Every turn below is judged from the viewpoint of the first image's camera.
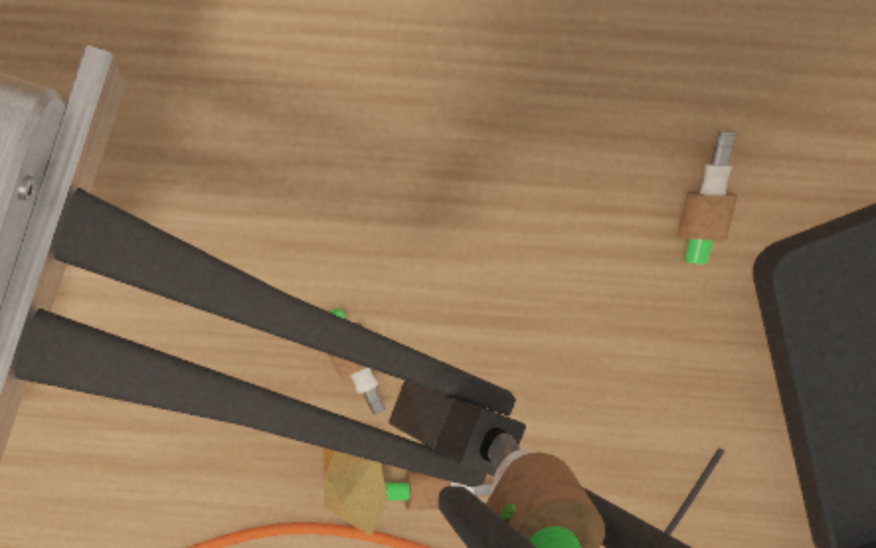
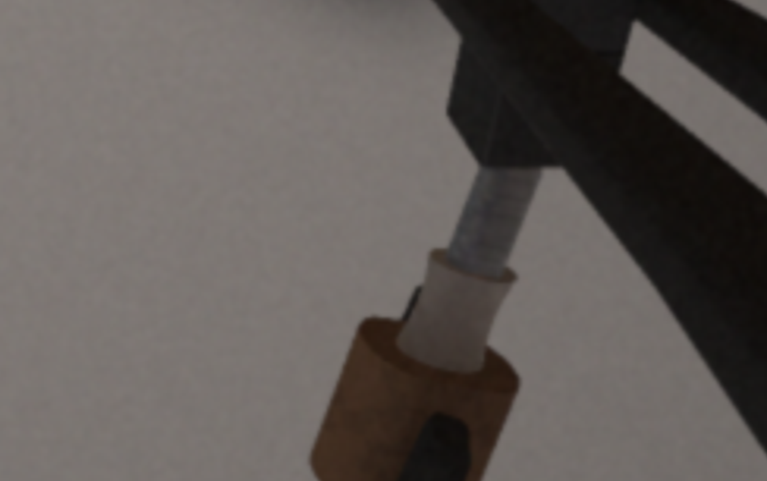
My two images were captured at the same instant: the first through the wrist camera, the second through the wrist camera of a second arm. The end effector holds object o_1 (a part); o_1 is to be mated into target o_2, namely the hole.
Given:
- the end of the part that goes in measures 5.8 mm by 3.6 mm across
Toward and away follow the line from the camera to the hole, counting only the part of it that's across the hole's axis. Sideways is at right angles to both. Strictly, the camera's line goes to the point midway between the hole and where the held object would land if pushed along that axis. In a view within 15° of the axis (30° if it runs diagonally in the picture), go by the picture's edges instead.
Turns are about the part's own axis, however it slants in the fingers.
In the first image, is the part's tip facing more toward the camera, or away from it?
Away
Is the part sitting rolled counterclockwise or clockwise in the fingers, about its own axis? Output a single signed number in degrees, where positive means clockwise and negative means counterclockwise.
+19.8
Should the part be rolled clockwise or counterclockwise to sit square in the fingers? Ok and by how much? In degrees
Counterclockwise, 19.8°
